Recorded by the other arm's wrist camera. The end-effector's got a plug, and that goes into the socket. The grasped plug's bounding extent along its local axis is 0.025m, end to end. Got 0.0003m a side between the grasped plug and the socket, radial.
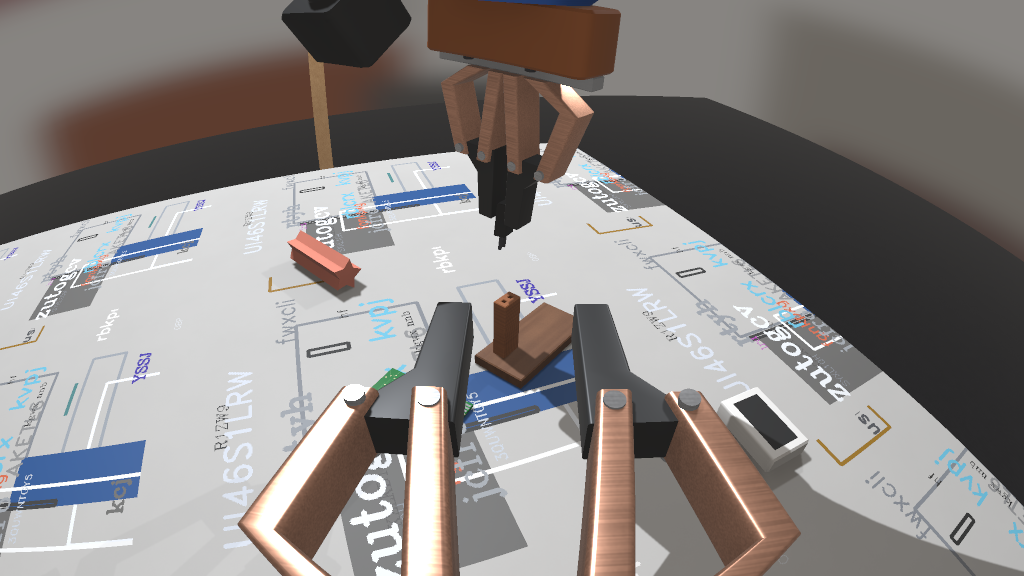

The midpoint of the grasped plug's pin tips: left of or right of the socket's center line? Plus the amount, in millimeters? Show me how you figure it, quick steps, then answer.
Tip at (501, 247), socket at (507, 298)
Gap along the axis ≈ 20.4 mm
Pushed straight in, it lands at (500, 280)
Its miss has a component of 6.8 px left
Scale that way ≈ 1.88 px/mm
Offset = 6.8 / 1.88 = 3.6 mm
Final answer: Left, 3.6 mm

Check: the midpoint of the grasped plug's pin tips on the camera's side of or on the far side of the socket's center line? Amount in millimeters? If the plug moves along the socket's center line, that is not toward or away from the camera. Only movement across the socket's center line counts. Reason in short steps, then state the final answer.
Tip at (501, 247), socket at (507, 298)
Gap along the axis ≈ 20.4 mm
Pushed straight in, it lands at (500, 280)
Its miss has a component of 18.0 px away from the camera
Scale that way ≈ 1.04 px/mm
Offset = 18.0 / 1.04 = 17.3 mm
Final answer: Far side, 17.3 mm
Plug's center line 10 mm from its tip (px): (503, 230)
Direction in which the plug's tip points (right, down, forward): [-0.12, 0.89, 0.44]
